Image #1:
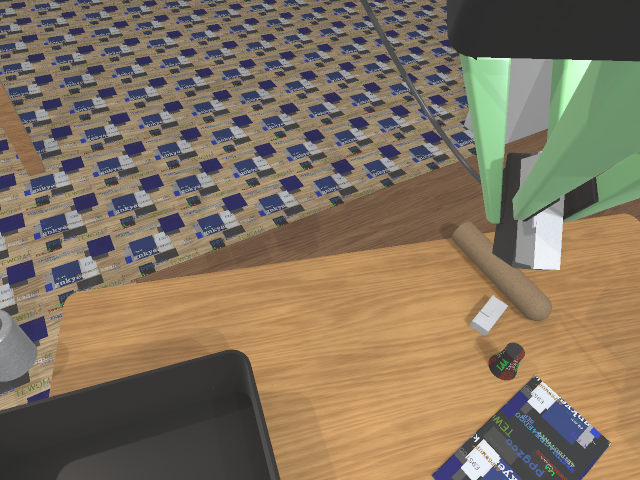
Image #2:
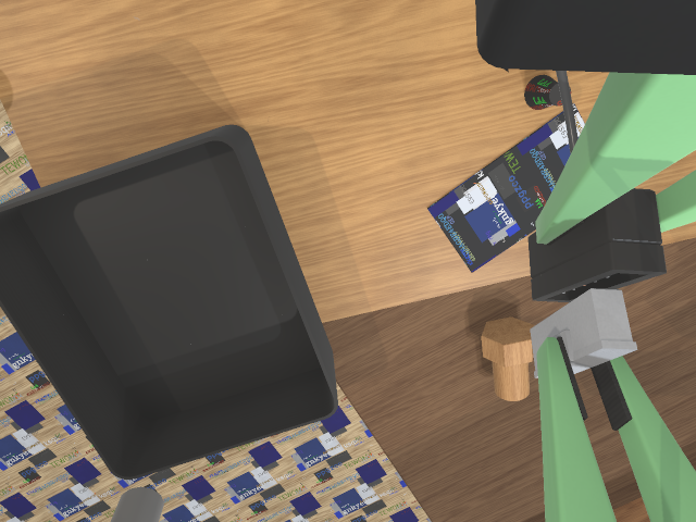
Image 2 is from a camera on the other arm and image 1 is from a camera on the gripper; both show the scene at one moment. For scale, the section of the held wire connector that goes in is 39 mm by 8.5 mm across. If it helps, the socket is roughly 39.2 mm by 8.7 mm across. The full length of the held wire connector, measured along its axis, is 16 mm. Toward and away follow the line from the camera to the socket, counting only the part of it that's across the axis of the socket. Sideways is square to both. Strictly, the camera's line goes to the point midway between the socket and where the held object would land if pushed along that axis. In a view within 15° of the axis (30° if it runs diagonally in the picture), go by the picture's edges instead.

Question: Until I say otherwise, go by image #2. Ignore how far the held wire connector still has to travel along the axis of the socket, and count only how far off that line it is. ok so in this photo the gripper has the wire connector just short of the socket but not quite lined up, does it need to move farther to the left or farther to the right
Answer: farther to the right

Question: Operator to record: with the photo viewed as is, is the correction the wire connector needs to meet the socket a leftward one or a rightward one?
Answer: Rightward

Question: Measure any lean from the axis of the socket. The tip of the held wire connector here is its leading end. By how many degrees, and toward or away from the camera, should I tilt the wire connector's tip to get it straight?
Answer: 8 degrees, toward the camera.

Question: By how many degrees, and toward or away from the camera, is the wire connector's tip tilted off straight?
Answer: 8 degrees, away from the camera.

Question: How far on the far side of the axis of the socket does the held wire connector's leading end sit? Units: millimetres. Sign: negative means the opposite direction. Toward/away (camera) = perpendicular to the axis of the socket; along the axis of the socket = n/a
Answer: -5.4

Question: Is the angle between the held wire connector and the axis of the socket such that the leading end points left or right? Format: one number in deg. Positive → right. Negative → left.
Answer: -4

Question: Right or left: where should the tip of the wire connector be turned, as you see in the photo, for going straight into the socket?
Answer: right

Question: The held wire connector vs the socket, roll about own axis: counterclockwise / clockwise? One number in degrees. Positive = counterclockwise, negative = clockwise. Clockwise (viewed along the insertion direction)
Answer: 2
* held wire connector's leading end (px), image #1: (529, 211)
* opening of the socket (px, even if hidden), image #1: (540, 213)
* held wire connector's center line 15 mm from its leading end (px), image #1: (548, 210)
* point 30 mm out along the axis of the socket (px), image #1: (581, 226)
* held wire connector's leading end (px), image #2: (570, 311)
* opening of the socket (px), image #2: (590, 288)
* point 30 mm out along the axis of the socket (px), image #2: (600, 389)
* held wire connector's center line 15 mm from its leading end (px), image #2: (578, 361)
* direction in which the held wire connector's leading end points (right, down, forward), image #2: [0.02, -0.91, 0.40]
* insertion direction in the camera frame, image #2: [0.03, -0.96, 0.26]
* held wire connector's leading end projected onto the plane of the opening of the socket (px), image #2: (568, 286)
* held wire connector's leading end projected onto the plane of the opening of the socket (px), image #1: (520, 208)
